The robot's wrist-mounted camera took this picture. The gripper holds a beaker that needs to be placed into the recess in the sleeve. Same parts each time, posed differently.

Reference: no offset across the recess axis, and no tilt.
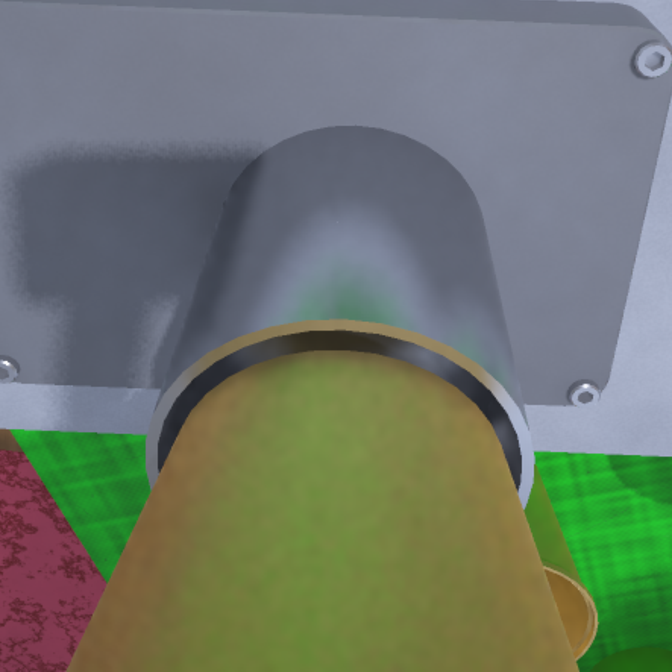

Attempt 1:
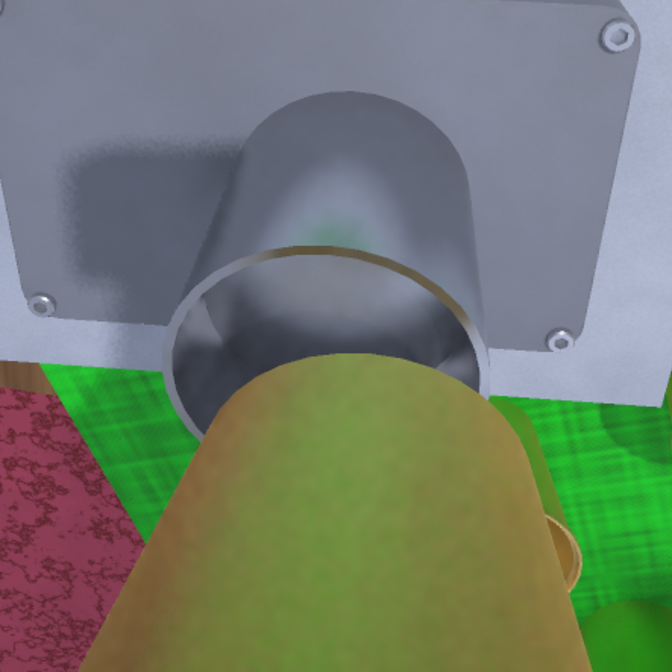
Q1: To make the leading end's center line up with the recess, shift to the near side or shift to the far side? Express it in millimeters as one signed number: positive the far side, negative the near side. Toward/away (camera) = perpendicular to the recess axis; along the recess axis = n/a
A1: 3.1
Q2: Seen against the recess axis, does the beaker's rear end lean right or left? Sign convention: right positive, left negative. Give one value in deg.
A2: -2
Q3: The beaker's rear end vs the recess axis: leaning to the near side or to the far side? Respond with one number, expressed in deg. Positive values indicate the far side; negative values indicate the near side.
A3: -2
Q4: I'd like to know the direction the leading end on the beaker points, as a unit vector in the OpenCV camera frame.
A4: [0.09, -0.41, 0.91]

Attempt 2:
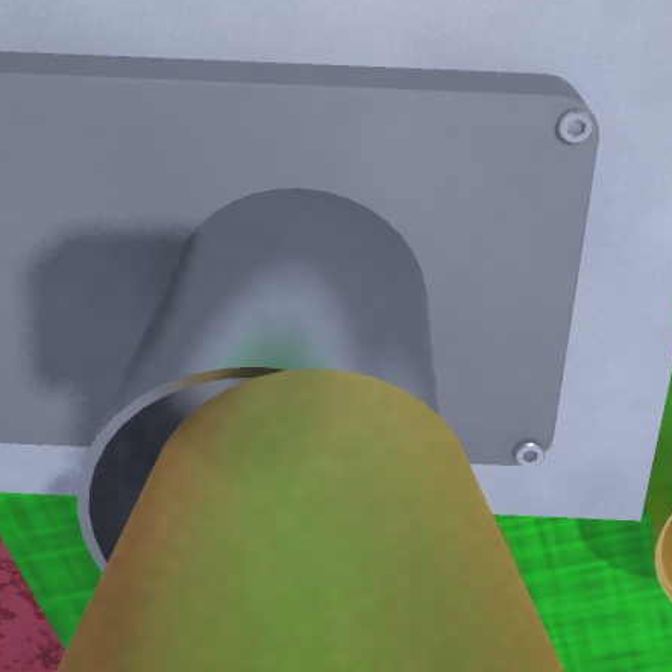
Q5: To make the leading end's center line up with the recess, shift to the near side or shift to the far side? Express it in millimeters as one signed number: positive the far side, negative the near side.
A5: 5.8
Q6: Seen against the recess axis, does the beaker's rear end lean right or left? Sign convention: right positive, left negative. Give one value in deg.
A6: 4
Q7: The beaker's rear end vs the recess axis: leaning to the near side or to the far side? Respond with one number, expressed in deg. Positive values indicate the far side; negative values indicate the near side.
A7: -4
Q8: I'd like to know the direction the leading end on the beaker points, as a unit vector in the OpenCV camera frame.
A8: [-0.05, -0.30, 0.95]

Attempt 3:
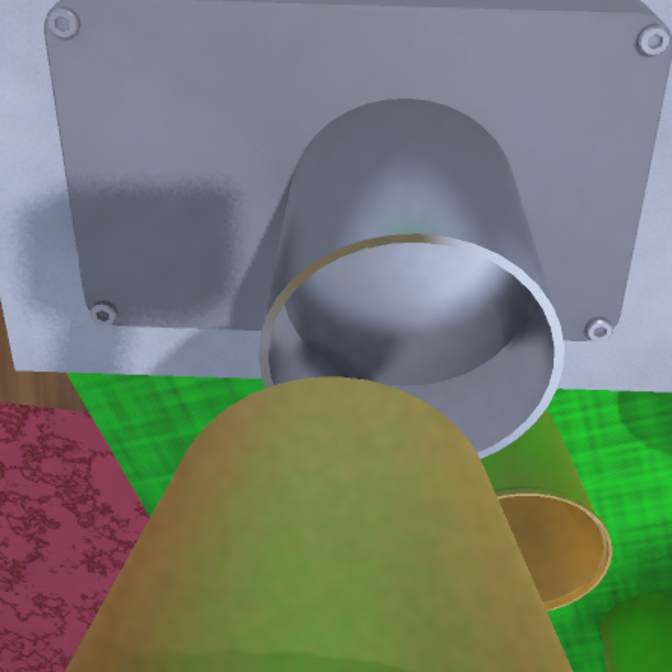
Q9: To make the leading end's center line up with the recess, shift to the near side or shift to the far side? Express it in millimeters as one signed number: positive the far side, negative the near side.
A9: 0.2
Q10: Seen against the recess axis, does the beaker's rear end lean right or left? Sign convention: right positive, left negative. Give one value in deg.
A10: 1
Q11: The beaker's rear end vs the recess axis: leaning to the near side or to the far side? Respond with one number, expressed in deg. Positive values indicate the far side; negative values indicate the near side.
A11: -11
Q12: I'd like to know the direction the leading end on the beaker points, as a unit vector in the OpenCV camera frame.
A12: [0.00, -0.25, 0.97]
